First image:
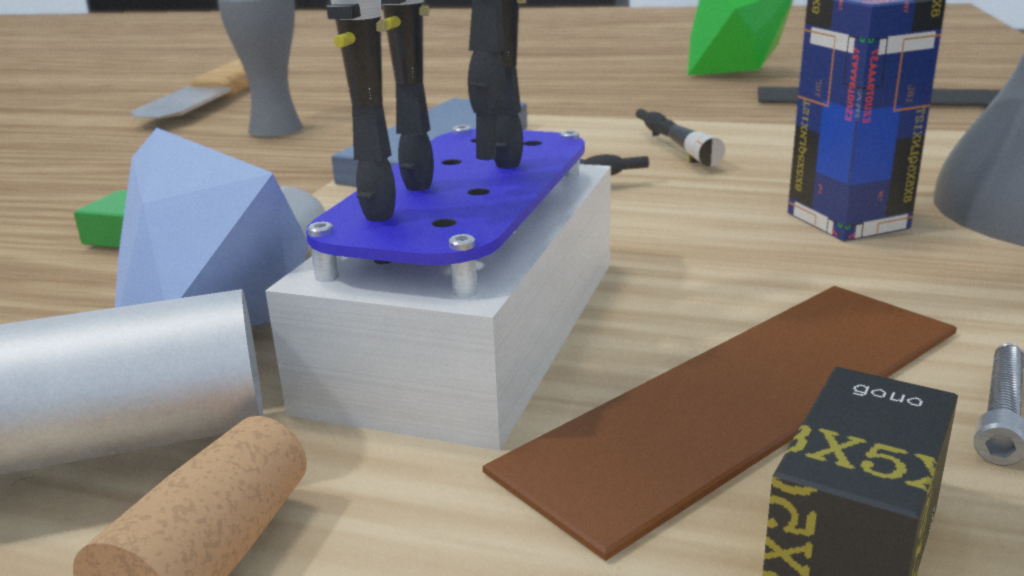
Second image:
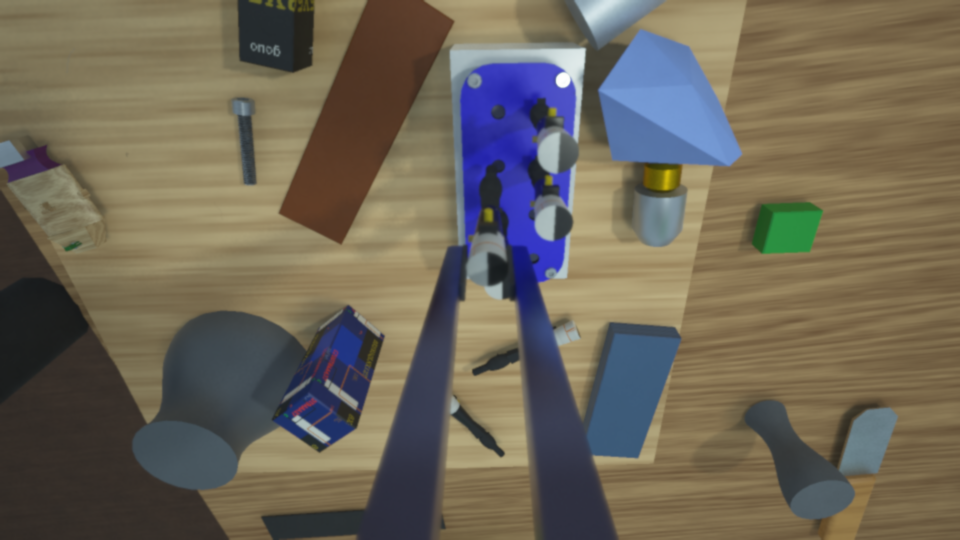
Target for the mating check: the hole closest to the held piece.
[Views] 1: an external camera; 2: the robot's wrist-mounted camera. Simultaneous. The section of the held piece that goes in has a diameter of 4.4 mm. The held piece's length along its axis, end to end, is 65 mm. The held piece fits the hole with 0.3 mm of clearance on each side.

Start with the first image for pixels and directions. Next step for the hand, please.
Swing the held piece's back end 3° to the left and 5° nearer to the camera, pivoting on its leading end. Move the held piece 2.1 mm to the left and 2.3 mm further from the camera. Then push it straight in.
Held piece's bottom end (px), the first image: (485, 158)
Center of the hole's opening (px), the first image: (478, 191)
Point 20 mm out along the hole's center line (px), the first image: (473, 105)
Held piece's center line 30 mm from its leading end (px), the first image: (486, 18)
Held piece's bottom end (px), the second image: (491, 169)
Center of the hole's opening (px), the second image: (498, 166)
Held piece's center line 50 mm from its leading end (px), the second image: (488, 239)
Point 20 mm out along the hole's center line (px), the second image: (499, 183)
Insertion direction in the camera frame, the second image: [0.00, -0.49, 0.87]
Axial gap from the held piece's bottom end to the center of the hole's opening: 8.5 mm
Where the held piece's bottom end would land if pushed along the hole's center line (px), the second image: (491, 163)
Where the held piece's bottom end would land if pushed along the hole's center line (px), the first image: (487, 194)

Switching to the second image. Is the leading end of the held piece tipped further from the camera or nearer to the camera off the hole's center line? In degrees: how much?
Nearer, 5°

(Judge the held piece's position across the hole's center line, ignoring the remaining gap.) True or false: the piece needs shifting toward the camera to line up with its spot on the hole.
False
